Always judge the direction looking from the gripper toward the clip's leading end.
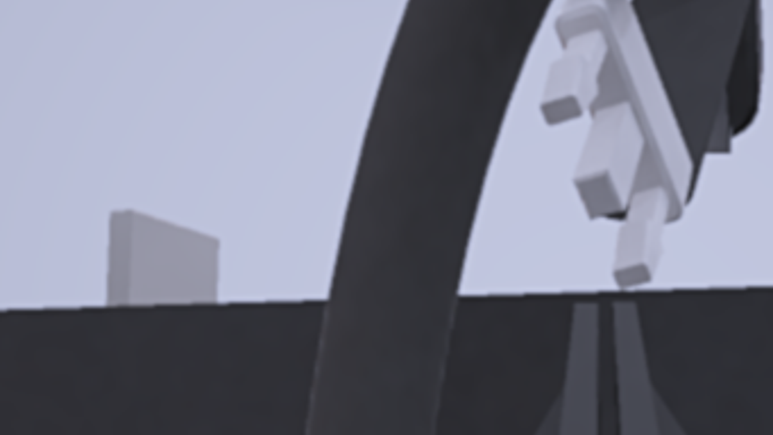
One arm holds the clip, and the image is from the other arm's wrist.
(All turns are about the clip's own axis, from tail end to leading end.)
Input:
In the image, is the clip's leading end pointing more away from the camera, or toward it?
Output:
Toward
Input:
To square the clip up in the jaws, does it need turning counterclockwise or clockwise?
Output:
Counterclockwise
